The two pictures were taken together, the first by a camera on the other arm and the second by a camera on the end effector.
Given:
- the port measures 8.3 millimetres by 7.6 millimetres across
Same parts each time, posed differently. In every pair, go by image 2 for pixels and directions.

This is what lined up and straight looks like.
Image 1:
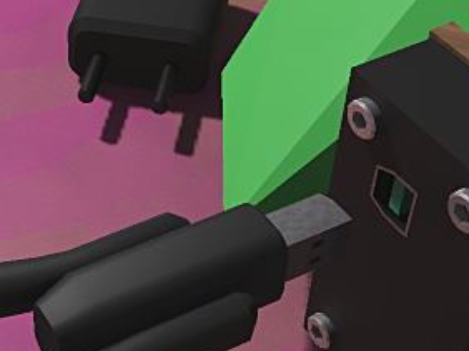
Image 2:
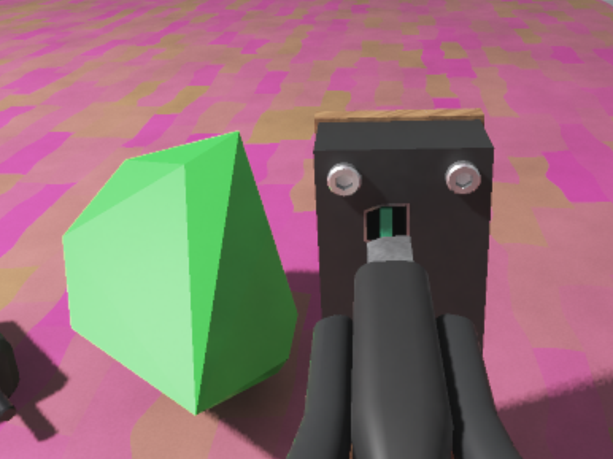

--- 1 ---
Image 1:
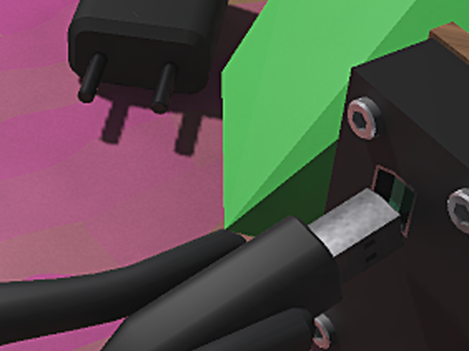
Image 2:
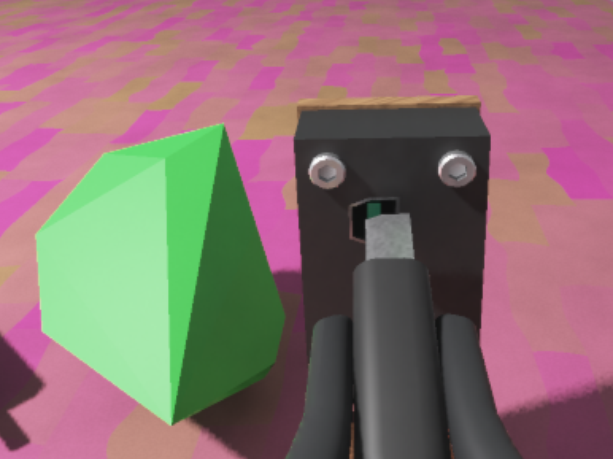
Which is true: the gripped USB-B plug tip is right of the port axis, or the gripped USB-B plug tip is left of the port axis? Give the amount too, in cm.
right, 0.22 cm
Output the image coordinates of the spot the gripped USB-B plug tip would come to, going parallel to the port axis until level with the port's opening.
x=386, y=221

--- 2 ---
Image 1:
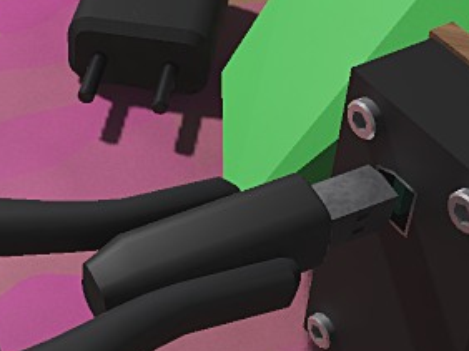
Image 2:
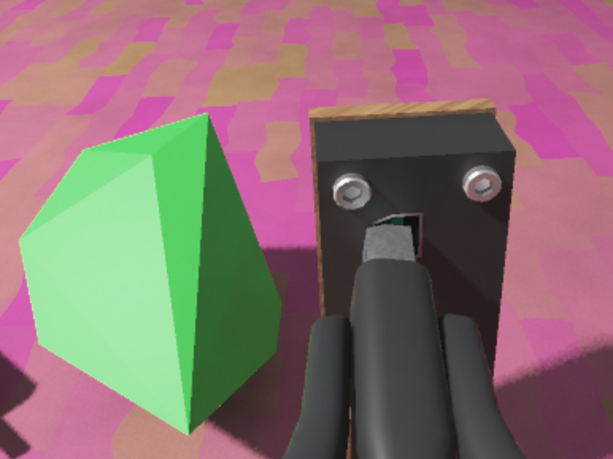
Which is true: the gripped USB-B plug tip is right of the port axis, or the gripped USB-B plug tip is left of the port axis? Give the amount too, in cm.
left, 0.21 cm
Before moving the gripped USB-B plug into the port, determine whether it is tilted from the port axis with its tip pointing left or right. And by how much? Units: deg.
right, 5°
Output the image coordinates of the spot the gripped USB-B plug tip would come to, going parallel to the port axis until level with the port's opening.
x=385, y=240
